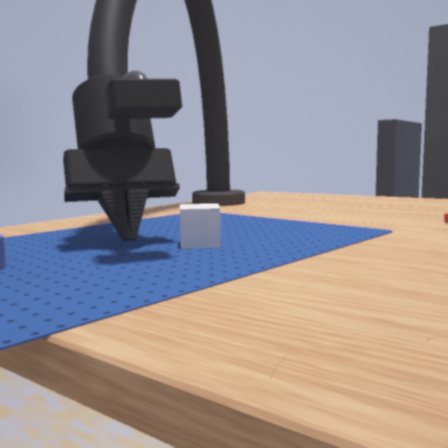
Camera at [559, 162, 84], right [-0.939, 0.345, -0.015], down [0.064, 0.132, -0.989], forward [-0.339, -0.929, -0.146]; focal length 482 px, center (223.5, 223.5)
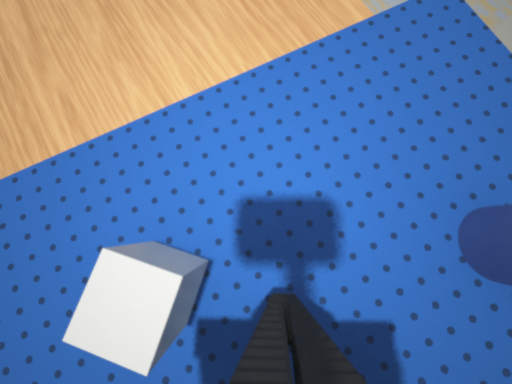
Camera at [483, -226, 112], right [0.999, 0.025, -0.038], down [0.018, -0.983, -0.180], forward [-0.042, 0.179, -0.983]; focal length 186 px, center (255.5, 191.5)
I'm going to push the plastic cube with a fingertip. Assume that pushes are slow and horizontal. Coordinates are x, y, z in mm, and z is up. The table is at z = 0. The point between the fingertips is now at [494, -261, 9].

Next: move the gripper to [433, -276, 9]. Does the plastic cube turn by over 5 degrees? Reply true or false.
true

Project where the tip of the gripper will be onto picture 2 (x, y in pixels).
[163, 323]

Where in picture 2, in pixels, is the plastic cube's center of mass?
[150, 292]

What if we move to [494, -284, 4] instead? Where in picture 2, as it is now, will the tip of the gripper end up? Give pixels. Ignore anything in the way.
[282, 341]
